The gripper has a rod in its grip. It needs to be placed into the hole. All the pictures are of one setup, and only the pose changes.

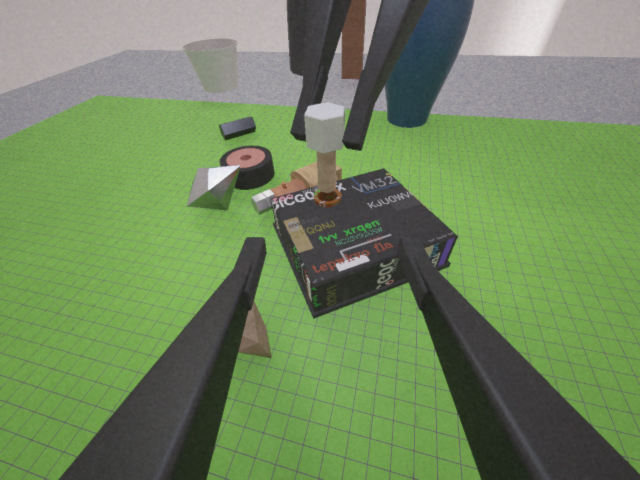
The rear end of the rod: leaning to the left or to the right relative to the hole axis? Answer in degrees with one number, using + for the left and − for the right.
0
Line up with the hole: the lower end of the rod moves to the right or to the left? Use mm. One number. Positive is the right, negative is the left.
0.0
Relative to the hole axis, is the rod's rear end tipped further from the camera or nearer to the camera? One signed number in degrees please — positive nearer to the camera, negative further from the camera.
0
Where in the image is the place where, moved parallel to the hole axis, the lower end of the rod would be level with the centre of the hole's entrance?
[327, 195]
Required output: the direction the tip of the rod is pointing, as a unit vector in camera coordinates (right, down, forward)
[0.04, 0.70, 0.71]

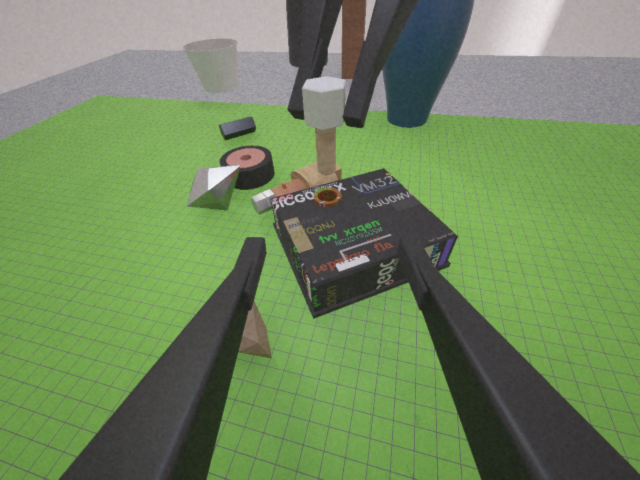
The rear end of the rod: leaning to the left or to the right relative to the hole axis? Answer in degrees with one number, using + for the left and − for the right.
0
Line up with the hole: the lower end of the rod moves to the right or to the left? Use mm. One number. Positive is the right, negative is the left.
0.0
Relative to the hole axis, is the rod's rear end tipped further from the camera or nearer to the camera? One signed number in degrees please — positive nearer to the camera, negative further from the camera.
0
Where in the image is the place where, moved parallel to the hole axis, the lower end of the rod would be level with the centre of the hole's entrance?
[327, 195]
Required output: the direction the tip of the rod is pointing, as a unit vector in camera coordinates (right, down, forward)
[0.04, 0.70, 0.71]

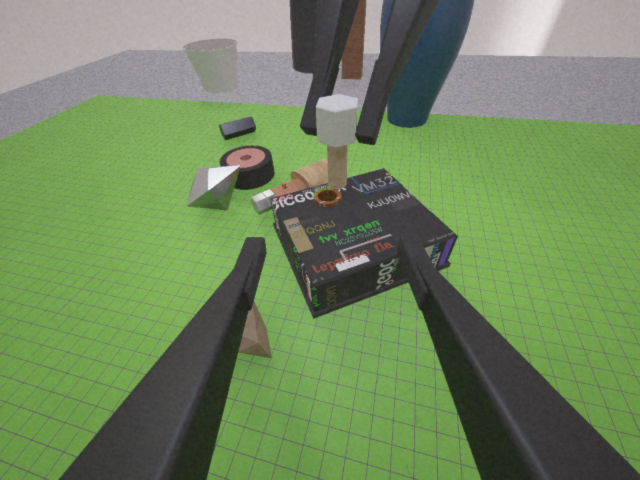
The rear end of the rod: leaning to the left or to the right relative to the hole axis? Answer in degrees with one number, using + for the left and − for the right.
0
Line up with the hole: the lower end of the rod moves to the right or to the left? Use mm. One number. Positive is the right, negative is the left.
-5.9
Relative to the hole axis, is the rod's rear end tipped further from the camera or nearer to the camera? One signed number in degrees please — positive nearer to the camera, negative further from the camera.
0
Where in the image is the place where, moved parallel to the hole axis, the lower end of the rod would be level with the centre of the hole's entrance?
[337, 199]
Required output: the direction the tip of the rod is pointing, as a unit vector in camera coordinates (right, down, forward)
[0.04, 0.70, 0.71]

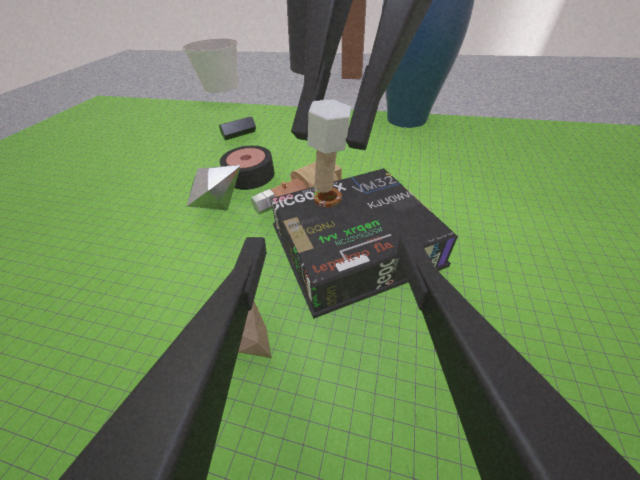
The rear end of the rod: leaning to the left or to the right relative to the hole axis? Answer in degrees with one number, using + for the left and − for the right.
-6
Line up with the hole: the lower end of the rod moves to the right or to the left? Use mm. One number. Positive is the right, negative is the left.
2.4
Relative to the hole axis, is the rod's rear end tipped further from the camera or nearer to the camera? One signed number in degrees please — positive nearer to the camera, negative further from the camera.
3
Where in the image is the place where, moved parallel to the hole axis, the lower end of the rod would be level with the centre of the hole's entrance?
[323, 199]
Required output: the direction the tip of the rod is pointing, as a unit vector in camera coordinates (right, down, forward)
[-0.07, 0.66, 0.74]

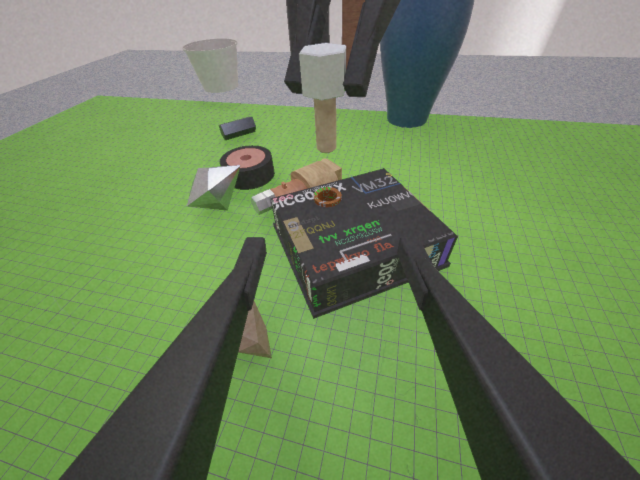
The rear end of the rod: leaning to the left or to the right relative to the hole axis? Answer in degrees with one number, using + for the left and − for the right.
0
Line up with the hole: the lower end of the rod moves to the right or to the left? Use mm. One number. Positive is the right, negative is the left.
-0.3
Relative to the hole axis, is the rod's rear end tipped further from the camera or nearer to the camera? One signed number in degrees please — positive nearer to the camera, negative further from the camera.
0
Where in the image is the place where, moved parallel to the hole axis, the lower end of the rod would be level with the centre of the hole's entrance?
[327, 195]
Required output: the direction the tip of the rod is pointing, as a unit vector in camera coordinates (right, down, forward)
[0.05, 0.71, 0.71]

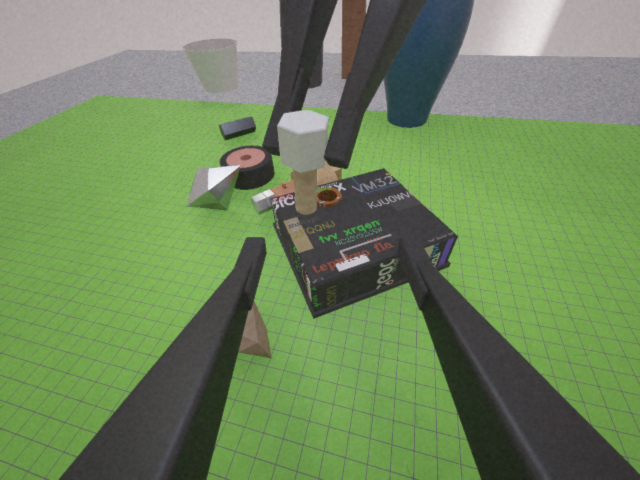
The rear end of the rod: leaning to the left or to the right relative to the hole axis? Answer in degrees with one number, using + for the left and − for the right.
-3
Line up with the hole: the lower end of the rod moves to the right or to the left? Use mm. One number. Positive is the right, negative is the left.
12.1
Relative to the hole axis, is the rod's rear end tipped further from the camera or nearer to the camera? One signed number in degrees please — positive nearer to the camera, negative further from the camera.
2
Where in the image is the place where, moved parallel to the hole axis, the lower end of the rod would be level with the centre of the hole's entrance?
[308, 227]
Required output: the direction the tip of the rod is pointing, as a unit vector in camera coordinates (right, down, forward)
[-0.01, 0.69, 0.73]

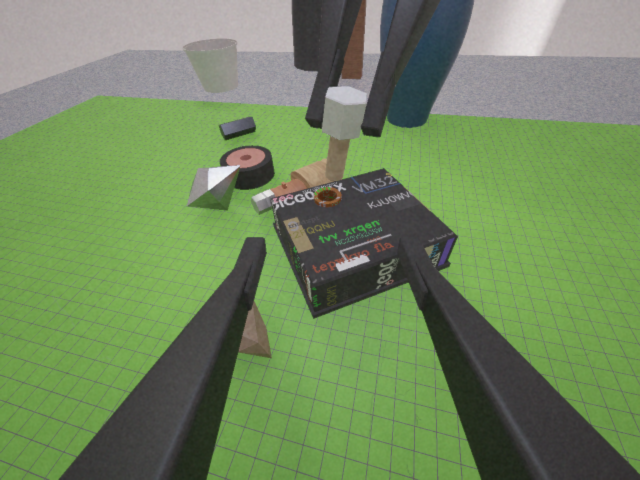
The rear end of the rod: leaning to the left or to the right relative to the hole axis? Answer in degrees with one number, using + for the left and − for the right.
-8
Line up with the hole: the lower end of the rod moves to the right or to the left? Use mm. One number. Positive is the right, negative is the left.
-4.0
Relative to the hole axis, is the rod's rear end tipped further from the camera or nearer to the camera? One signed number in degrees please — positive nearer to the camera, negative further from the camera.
3
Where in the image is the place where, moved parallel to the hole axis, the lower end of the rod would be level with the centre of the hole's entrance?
[333, 194]
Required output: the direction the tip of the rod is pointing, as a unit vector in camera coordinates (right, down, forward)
[-0.10, 0.66, 0.74]

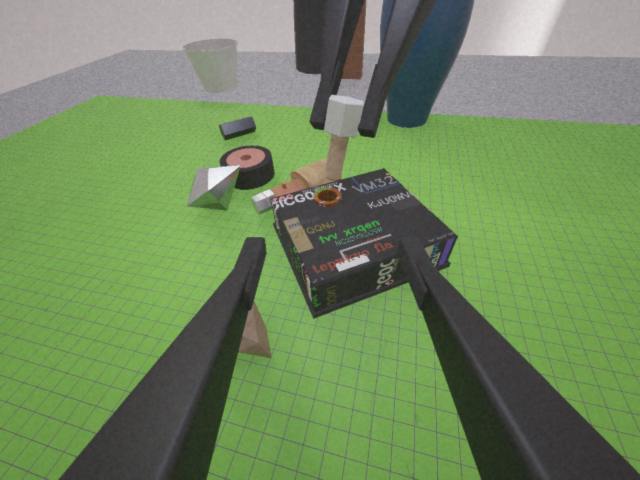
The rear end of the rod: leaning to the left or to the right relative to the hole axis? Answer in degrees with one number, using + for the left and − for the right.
-11
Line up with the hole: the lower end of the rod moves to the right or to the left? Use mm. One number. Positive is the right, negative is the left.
-3.2
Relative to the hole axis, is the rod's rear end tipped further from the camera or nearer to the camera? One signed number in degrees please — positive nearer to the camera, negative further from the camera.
-10
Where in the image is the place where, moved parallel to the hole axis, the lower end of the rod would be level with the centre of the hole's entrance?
[332, 182]
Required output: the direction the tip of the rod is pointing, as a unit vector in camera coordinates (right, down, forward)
[-0.15, 0.80, 0.58]
